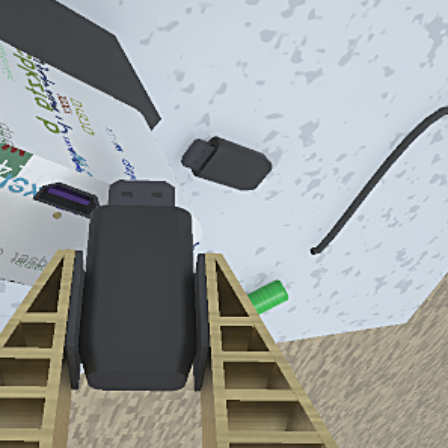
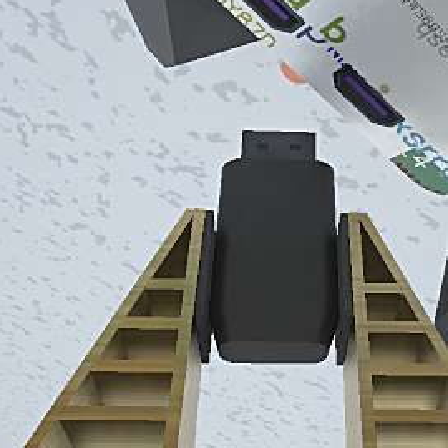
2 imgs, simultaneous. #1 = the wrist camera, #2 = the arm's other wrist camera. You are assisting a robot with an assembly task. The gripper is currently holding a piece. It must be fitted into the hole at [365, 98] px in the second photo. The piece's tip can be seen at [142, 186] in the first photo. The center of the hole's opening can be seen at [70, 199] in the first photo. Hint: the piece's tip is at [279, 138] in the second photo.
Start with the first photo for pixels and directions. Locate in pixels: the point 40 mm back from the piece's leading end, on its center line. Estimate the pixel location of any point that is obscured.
[137, 353]

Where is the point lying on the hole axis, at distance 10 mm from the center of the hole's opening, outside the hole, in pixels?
[81, 230]

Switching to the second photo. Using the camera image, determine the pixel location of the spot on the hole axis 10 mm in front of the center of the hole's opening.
[349, 136]

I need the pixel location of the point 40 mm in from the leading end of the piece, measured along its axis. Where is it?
[274, 322]

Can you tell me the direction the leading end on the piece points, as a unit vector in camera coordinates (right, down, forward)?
[-0.01, -0.76, 0.65]

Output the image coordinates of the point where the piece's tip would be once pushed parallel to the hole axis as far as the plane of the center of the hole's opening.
[294, 107]

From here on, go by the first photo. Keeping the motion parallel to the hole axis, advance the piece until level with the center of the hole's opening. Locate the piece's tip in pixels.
[129, 160]

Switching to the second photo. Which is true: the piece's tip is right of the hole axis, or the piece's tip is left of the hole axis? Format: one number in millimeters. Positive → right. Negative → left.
-11.9

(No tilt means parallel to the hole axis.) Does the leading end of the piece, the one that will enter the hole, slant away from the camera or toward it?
away

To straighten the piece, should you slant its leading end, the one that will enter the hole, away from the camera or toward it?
toward

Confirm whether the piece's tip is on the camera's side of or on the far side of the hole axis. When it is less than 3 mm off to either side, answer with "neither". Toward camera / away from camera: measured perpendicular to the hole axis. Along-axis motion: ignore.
Far side

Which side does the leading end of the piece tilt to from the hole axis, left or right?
Left

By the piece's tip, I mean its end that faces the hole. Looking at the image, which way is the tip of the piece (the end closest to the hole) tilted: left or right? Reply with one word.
left

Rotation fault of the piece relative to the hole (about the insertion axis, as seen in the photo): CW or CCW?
CCW

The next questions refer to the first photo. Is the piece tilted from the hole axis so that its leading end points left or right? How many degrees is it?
Right, 19 degrees
